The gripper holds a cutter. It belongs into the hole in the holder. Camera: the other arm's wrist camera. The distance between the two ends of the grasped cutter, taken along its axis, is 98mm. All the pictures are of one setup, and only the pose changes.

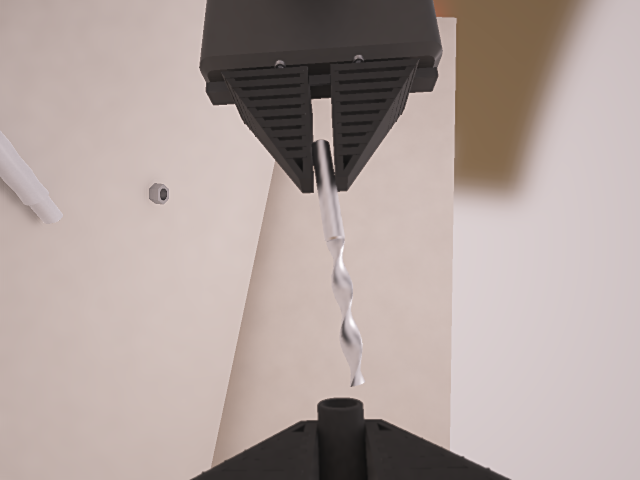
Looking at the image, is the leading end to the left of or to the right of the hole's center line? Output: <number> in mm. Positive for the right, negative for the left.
5.9
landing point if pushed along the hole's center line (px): [357, 385]
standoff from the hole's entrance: 0.5 mm

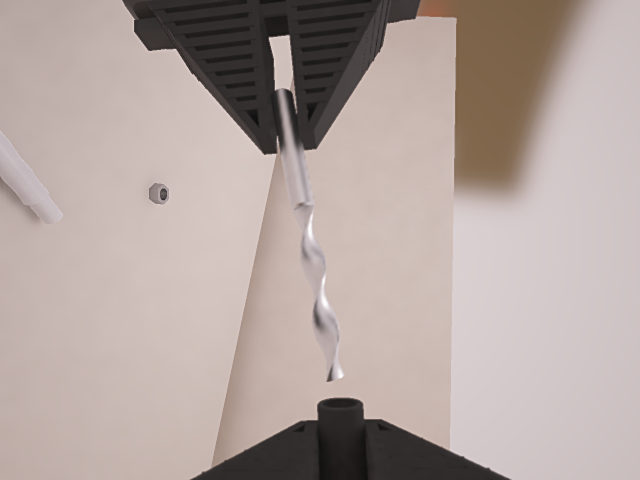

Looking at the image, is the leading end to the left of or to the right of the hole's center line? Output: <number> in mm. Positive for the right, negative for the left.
-1.0
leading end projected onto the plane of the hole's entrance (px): [336, 401]
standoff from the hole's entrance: 6.6 mm

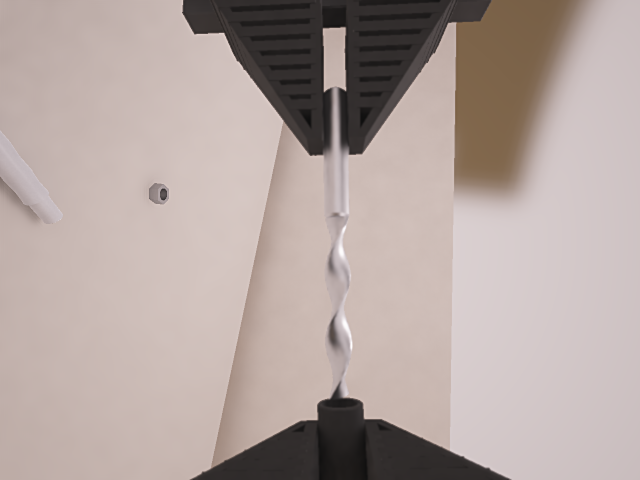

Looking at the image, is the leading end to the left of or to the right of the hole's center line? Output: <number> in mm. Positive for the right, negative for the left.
-0.2
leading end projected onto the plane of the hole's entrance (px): [339, 401]
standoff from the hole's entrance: 1.6 mm

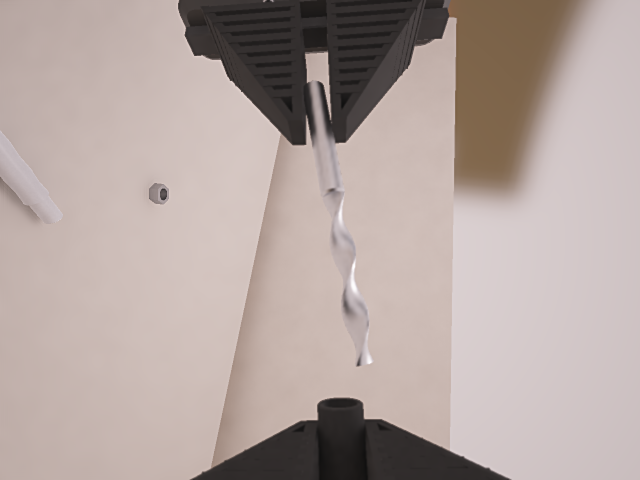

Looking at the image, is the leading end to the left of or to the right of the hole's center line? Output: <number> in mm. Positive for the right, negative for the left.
7.7
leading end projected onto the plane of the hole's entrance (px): [367, 403]
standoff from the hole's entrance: 10.7 mm
